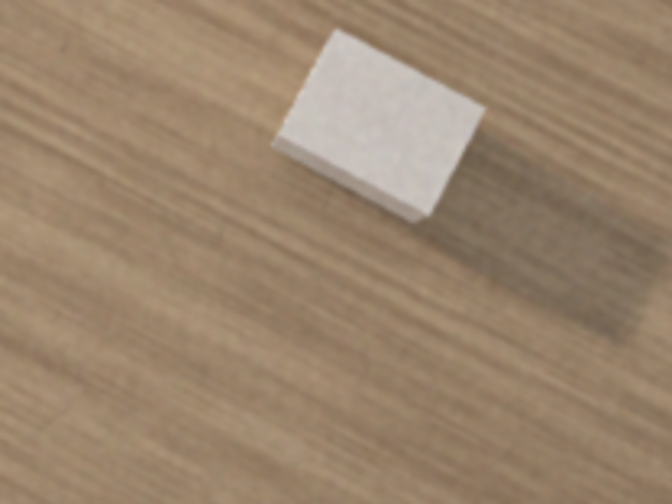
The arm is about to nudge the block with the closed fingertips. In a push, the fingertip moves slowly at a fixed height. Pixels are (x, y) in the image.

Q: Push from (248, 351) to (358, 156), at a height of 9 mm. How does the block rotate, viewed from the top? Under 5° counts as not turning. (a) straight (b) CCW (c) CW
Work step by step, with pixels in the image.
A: In the image, it goes mostly up.
The center of mass is at (375, 127).
The push's line passes through the center of mass.
Pushing up, through the center of mass, slides it with almost no turn.
Answer: a
